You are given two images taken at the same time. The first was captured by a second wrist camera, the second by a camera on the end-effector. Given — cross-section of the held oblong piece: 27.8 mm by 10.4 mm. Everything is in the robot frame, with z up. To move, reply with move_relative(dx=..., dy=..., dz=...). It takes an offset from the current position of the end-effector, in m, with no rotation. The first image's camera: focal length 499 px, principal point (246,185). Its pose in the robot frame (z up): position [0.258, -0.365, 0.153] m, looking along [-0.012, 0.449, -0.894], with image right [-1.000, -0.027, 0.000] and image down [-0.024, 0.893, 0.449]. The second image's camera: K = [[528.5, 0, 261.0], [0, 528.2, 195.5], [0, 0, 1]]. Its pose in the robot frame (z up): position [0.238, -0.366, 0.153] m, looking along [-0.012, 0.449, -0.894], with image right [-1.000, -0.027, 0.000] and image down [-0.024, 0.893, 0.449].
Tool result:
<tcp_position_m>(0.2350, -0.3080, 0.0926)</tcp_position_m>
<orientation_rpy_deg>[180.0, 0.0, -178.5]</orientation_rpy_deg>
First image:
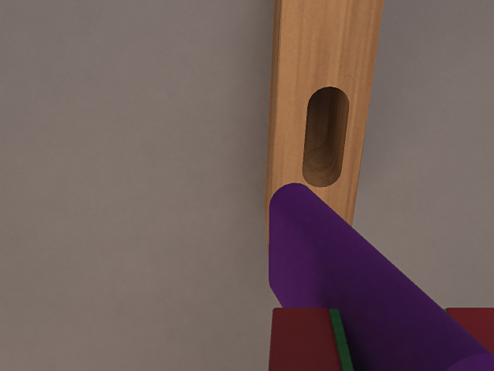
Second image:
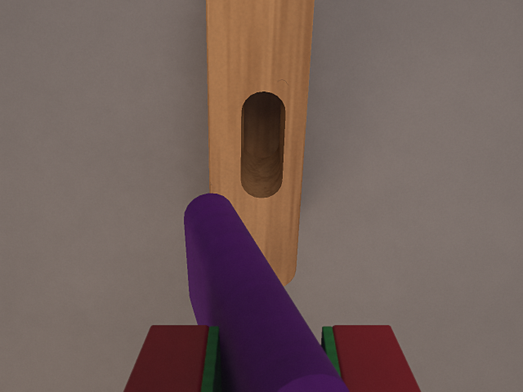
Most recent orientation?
[180.0, 0.0, -178.5]

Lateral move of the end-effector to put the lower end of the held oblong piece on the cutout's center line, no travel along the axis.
move_relative(dx=-0.0103, dy=-0.0129, dz=0.0000)

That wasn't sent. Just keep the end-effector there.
move_relative(dx=0.0000, dy=0.0000, dz=0.0000)
